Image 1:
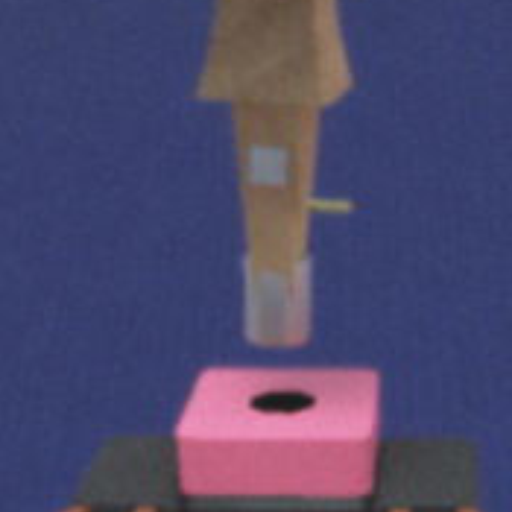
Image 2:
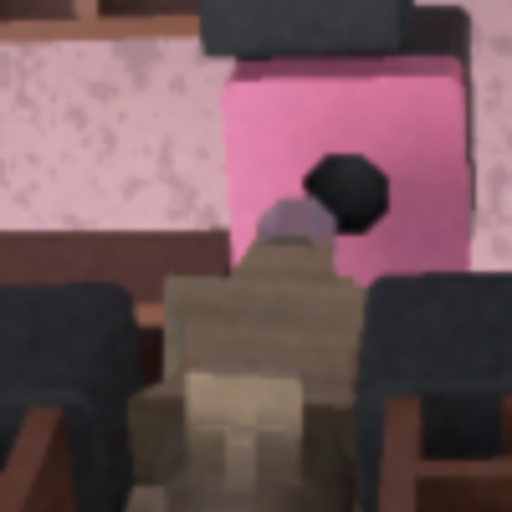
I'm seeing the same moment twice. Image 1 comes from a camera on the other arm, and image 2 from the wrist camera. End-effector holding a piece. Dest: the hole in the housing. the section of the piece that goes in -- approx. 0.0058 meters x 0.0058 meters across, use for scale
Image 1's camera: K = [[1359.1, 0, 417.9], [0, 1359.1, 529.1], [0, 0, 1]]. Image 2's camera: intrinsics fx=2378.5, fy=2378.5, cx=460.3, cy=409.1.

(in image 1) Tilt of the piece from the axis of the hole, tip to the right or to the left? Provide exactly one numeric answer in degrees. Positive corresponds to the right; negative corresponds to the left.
-3
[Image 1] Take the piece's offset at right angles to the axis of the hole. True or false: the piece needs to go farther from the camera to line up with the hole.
True
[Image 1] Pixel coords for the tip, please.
(278, 337)
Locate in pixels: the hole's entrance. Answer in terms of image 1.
(282, 402)
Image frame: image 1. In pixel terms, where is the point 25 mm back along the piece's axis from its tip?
(278, 63)
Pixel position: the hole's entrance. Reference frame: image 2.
(346, 194)
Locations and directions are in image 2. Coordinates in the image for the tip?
(297, 231)
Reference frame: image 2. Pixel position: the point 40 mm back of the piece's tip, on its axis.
(253, 479)
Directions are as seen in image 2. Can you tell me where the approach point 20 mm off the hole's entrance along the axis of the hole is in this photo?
(324, 284)
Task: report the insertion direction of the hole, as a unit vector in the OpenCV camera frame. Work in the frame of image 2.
[0.03, -0.40, 0.92]
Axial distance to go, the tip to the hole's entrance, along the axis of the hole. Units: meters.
0.008 m
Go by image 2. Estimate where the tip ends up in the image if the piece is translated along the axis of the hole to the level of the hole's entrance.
(306, 198)
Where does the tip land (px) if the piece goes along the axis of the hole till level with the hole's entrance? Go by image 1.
(281, 413)
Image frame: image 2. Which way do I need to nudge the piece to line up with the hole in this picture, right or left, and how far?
Right, 3 mm
